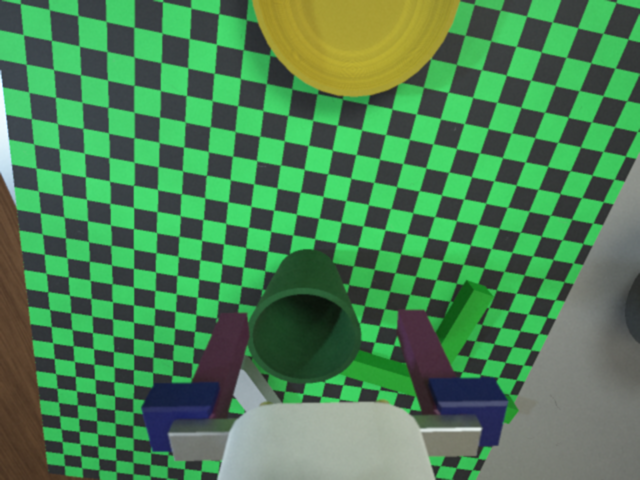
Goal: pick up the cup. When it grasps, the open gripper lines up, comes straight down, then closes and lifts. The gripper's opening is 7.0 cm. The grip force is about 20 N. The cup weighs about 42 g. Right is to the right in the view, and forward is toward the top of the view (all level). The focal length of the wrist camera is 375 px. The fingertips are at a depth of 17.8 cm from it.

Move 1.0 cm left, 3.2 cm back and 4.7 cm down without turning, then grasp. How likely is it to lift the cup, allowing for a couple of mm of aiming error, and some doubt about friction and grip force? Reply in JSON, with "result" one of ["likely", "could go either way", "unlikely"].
{"result": "likely"}
